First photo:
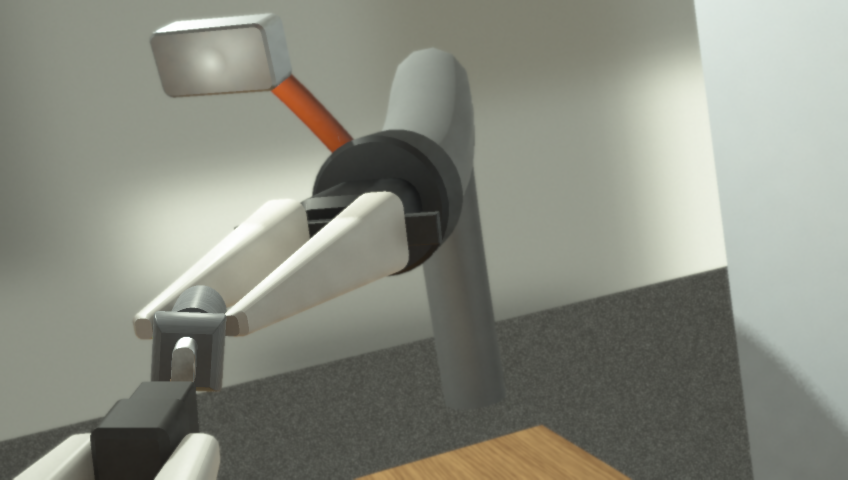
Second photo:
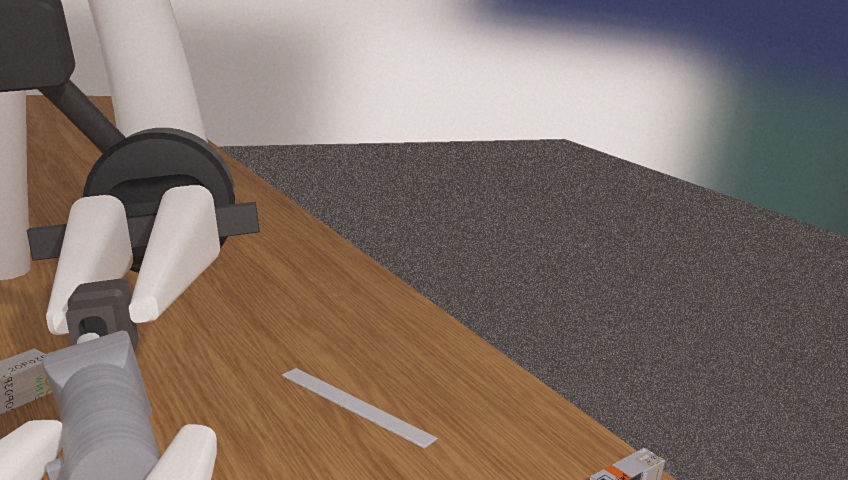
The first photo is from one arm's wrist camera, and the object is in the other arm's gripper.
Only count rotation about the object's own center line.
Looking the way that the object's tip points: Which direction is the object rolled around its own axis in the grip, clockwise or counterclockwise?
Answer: counterclockwise

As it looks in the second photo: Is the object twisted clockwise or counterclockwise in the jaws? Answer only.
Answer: counterclockwise
